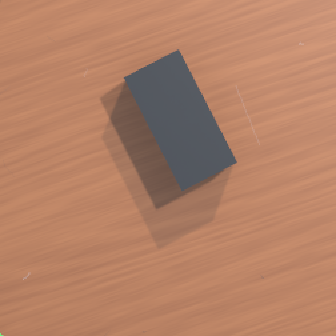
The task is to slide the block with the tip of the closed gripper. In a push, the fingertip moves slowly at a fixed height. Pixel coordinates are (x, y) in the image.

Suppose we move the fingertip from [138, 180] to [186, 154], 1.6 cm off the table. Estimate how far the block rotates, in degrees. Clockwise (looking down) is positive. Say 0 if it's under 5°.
-22
